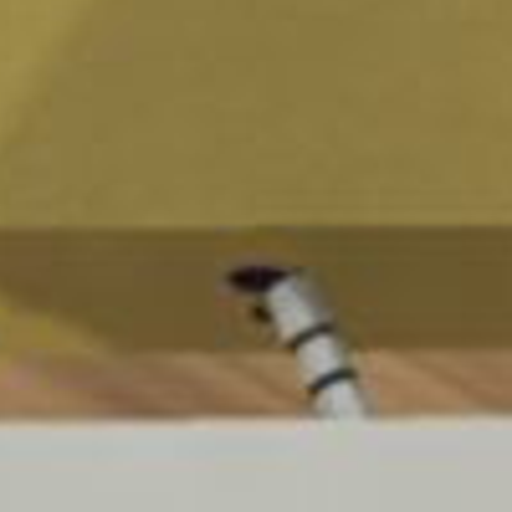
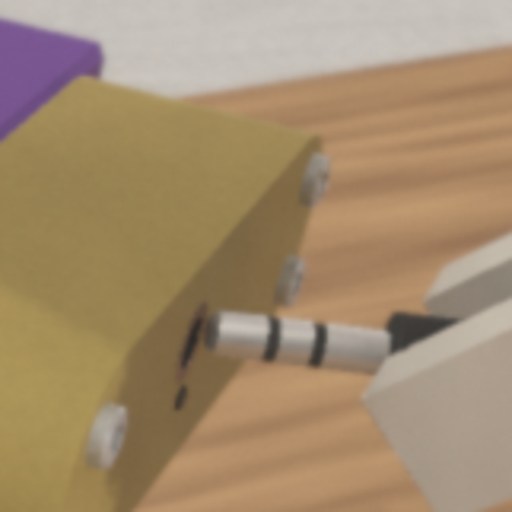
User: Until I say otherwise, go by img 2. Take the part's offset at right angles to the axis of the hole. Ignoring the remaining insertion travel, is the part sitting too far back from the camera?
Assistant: Yes.

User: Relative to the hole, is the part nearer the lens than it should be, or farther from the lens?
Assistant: Farther

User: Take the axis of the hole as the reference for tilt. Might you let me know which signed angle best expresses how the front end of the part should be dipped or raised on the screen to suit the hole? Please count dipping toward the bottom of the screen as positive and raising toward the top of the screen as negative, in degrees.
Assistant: -9°

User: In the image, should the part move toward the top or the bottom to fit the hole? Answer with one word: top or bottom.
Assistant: bottom

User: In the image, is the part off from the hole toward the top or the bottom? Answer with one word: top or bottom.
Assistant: top

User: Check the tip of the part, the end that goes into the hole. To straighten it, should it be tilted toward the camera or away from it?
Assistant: Away from it

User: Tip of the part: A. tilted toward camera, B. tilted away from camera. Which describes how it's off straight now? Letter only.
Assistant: A
